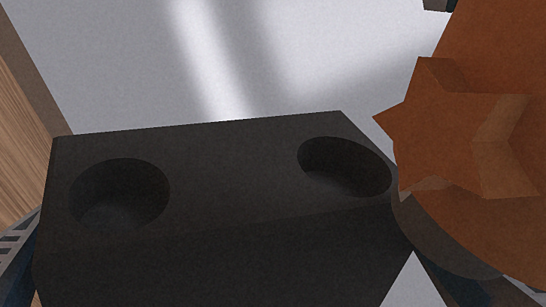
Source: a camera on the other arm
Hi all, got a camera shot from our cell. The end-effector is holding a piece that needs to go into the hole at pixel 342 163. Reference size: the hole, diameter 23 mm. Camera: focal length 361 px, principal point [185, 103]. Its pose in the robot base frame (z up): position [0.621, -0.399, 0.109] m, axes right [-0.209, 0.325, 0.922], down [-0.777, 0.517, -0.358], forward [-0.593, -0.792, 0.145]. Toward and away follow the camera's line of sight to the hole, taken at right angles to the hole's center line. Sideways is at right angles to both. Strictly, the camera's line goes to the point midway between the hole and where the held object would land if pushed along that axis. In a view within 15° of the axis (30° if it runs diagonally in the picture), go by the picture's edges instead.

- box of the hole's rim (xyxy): [297, 136, 392, 197]
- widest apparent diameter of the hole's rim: 99 px
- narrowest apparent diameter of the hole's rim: 54 px
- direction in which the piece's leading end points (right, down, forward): [-0.18, 0.71, 0.68]
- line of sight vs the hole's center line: 53°
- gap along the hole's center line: 3.3 mm
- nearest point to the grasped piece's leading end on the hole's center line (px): [346, 153]
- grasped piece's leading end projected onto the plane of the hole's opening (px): [436, 234]
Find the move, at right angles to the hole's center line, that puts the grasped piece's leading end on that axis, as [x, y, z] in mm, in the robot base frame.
[1.1, -24.0, -4.0]
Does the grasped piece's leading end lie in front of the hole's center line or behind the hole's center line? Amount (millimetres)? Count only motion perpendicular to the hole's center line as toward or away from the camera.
in front, 9.1 mm
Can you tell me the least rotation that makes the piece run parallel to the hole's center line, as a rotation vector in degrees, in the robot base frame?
[3, 5, -13]
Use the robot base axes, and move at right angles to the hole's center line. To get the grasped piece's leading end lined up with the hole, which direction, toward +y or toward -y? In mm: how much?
-y, 24.0 mm
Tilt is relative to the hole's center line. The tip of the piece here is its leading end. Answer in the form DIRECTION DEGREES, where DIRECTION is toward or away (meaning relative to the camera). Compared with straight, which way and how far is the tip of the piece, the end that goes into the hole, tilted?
away 3
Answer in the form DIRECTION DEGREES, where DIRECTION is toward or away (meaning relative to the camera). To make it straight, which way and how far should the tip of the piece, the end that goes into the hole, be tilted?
toward 3
